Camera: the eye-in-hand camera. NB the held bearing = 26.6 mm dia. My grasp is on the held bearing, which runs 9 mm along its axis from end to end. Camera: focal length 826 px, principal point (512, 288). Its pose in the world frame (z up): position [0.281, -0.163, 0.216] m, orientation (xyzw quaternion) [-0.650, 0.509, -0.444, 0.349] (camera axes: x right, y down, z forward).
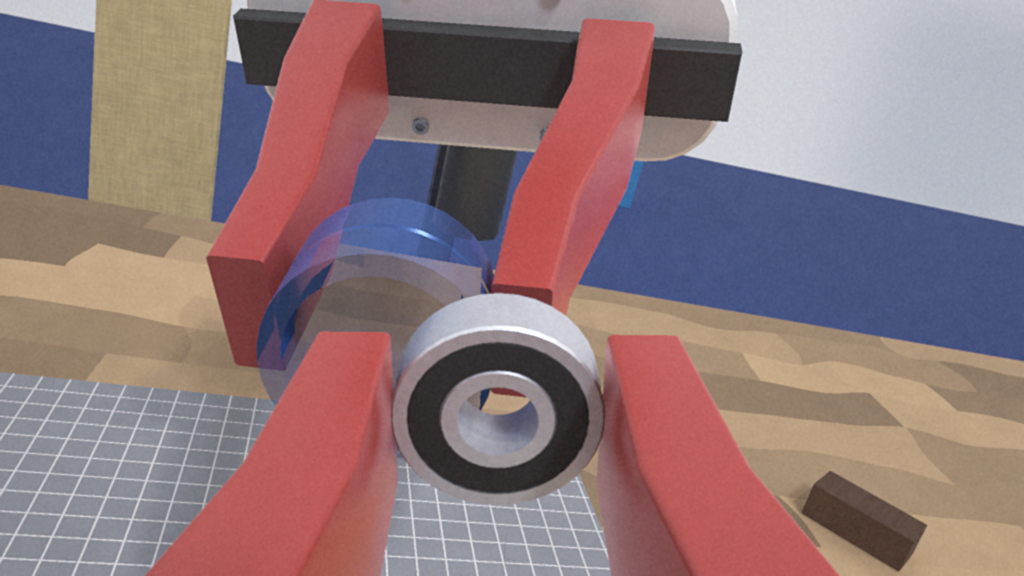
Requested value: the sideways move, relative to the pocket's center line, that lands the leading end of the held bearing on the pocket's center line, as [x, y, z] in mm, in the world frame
[-1.5, 16.6, -5.7]
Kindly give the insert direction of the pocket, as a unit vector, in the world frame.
[0.99, 0.11, 0.06]
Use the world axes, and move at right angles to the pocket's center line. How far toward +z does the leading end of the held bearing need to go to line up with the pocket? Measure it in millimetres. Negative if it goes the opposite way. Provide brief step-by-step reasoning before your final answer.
Move to the right ≈ -17.0 mm, along [0.11, -0.99, 0.06]
Move away from the viewer ≈ 4.6 mm, along [0.07, -0.06, -1.00]
z: -17.0 × 0.06 + 4.6 × -1.0 = -5.6 mm
Answer: -5.6
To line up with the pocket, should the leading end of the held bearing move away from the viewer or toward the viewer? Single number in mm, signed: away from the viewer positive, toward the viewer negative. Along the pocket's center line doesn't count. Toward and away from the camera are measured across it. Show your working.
Leading end at (498, 383), pocket at (376, 363)
Gap along the axis ≈ 8.4 mm
Pushed straight in, it lands at (498, 351)
Its miss has a component of 27.9 px toward the viewer
Scale that way ≈ 6.06 px/mm
Offset = 27.9 / 6.06 = 4.6 mm
Answer: +4.6
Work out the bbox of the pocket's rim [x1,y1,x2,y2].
[280, 277, 471, 440]
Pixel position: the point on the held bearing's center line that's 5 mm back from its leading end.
(498, 404)
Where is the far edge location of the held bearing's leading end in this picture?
(483, 462)
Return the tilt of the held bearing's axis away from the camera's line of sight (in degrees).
32°
